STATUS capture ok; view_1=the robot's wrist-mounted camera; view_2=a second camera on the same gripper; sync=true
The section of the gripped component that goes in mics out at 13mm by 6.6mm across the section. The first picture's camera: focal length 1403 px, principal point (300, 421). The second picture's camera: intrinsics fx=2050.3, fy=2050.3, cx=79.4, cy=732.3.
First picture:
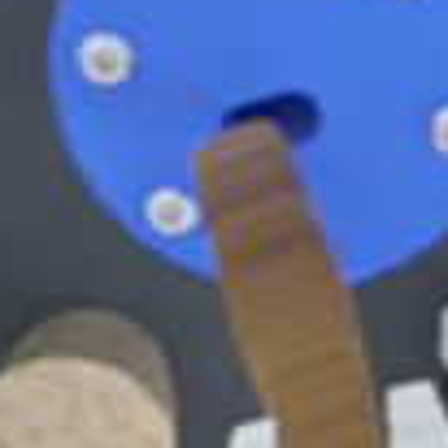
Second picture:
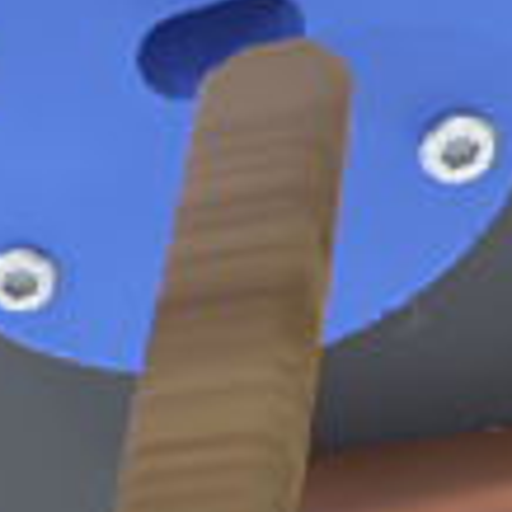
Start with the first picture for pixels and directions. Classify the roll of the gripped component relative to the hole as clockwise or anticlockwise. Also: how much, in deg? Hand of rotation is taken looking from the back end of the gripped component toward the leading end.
0 degrees
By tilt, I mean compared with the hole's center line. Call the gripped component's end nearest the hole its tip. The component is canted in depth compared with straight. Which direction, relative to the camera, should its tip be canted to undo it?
Toward the camera
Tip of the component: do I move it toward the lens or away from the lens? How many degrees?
Toward the lens, 6°
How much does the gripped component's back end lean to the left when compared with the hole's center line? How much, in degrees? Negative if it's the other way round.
-11
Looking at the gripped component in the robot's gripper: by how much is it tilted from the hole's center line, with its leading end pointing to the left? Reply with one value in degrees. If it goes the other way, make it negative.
11
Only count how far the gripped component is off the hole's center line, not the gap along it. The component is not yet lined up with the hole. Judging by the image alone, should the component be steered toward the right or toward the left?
Toward the right
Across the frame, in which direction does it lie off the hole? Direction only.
left
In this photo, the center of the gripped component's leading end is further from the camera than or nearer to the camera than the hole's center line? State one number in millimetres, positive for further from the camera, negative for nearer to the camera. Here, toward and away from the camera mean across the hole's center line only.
2
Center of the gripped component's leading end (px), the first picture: (234, 142)
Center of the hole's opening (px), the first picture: (269, 125)
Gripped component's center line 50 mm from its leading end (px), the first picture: (292, 317)
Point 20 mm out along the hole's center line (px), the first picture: (260, 192)
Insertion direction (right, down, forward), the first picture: [0.04, -0.59, 0.81]
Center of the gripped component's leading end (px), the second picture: (279, 62)
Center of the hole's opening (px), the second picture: (221, 46)
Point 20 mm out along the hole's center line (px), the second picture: (242, 185)
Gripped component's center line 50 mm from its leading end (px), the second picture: (205, 502)
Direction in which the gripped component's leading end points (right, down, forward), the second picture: [0.16, -0.79, 0.59]
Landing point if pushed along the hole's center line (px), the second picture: (275, 36)
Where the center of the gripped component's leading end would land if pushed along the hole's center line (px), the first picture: (236, 130)
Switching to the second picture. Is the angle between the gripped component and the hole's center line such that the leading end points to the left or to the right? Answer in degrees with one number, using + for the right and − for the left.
12
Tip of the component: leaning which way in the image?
Right
